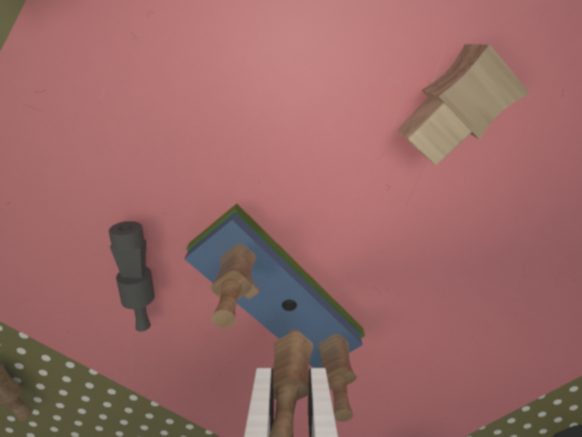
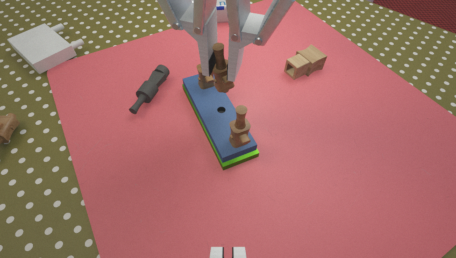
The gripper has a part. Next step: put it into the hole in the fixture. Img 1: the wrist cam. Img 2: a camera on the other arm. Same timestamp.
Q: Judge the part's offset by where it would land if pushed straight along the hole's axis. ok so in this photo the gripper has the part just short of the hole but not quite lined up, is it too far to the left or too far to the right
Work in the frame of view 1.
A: too far to the right
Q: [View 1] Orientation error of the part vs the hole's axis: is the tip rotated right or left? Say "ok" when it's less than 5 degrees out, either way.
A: Right
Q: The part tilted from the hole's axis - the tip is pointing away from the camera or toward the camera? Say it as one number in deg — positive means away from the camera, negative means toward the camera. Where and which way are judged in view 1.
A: -3
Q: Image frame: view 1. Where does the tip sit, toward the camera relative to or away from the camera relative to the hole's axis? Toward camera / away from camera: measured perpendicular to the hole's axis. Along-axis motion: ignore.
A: Toward
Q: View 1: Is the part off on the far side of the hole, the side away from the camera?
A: No
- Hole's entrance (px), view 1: (289, 305)
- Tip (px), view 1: (294, 334)
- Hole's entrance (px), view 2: (221, 109)
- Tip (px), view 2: (225, 90)
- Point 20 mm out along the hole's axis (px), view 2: (221, 94)
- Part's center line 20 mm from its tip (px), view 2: (222, 72)
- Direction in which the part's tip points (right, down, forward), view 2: [0.11, 0.58, 0.81]
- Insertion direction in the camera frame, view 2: [-0.02, 0.60, 0.80]
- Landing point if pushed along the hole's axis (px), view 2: (225, 107)
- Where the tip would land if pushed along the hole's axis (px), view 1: (294, 300)
